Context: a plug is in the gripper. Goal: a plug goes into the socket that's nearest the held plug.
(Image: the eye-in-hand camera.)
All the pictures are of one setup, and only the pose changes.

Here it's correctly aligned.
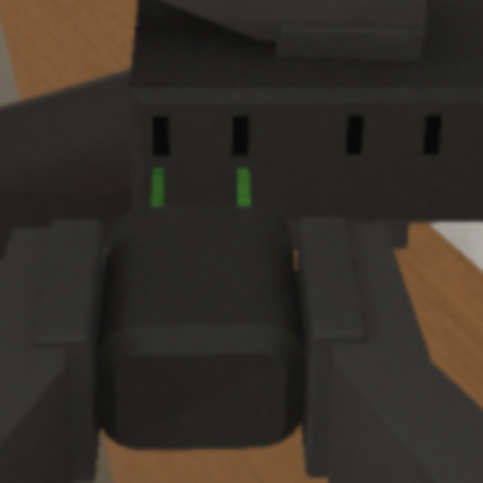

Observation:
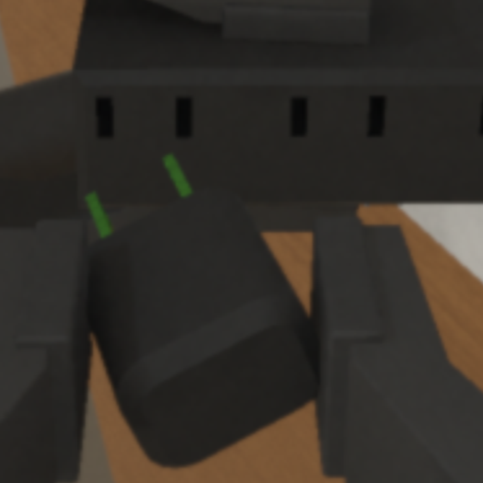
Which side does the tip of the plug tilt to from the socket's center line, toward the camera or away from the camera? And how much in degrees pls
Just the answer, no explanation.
away, 2°

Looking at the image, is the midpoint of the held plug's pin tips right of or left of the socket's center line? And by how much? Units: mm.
left, 0.5 mm

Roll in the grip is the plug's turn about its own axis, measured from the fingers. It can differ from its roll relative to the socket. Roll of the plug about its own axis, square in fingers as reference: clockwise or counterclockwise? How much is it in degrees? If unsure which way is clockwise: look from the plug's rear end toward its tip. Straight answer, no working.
counterclockwise, 21°

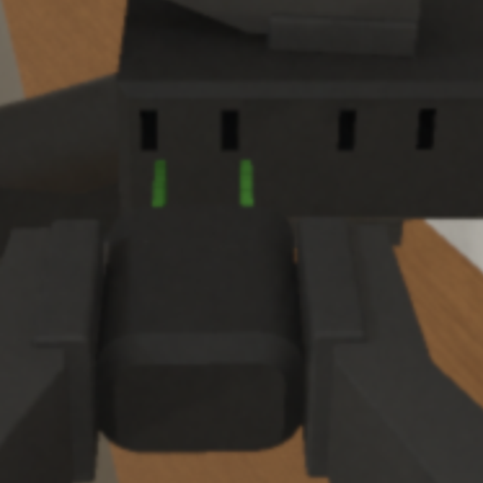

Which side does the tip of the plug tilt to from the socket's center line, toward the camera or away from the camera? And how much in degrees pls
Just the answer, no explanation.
toward, 3°

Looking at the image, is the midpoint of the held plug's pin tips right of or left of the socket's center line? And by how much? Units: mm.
right, 2.3 mm

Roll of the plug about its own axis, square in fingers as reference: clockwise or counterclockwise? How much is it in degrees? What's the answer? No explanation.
0°

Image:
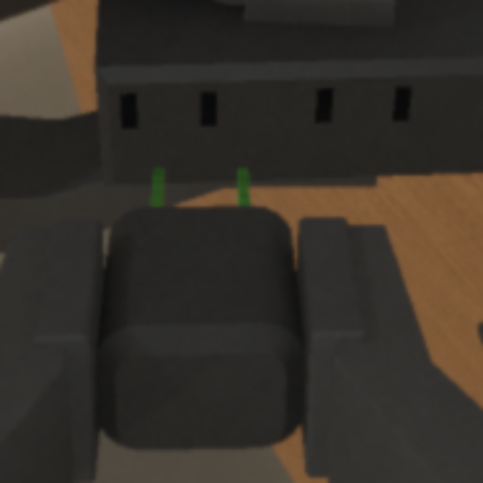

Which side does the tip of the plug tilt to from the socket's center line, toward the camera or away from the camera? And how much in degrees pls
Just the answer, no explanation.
away, 13°

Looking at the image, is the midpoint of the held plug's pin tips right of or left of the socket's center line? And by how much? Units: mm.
right, 4.6 mm

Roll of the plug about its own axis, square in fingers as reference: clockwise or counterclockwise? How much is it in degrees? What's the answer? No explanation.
0°

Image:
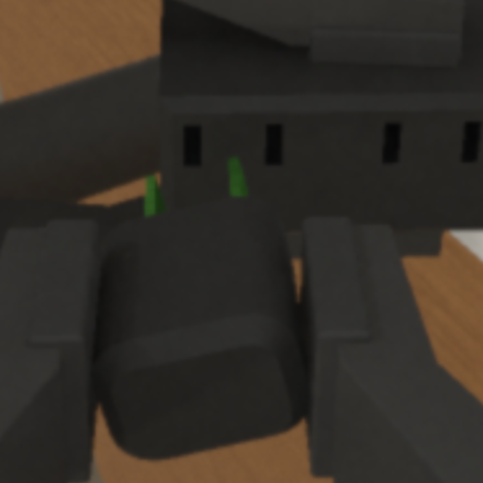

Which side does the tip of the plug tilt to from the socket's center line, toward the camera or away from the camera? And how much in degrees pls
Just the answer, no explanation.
0°

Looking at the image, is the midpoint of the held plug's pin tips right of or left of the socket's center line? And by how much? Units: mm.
left, 5.9 mm

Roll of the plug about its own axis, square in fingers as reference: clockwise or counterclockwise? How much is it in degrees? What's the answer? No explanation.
counterclockwise, 14°

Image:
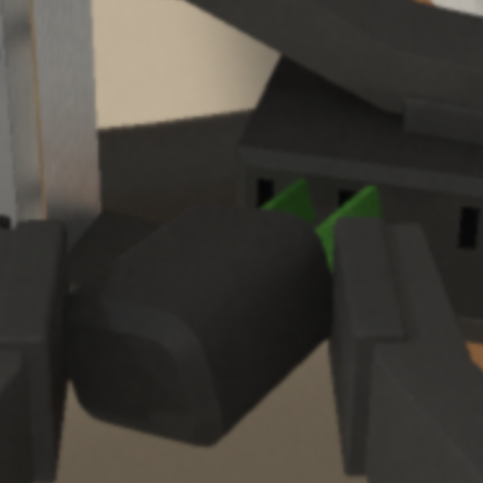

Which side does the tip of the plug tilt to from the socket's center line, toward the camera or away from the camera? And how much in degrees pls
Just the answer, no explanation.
toward, 7°

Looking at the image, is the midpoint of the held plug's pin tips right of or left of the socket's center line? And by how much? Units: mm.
right, 5.0 mm

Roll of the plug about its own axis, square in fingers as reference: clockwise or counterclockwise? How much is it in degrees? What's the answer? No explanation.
counterclockwise, 18°
